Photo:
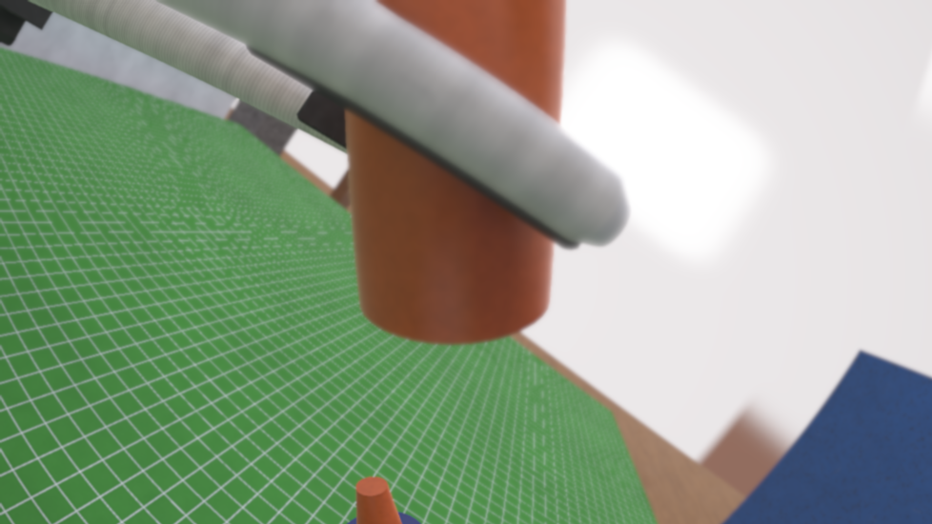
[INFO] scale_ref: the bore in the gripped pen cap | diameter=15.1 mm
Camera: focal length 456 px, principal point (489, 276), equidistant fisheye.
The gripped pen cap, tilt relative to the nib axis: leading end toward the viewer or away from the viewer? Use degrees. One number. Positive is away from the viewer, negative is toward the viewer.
12

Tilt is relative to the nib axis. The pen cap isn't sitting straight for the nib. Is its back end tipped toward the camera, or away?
Toward

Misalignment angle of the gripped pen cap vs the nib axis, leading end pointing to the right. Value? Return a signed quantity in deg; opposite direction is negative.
1

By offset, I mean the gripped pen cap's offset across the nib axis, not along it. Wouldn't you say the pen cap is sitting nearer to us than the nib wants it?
Yes

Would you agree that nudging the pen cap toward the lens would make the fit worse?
Yes
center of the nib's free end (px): (371, 485)
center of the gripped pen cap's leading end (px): (454, 296)
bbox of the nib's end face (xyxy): [355, 476, 387, 495]
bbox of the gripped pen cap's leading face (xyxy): [360, 261, 549, 346]
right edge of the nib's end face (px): (387, 484)
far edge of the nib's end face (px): (371, 476)
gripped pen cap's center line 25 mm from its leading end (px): (454, 33)
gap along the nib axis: 25 mm
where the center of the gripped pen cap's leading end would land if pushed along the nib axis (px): (463, 495)
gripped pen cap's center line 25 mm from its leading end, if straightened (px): (449, 45)
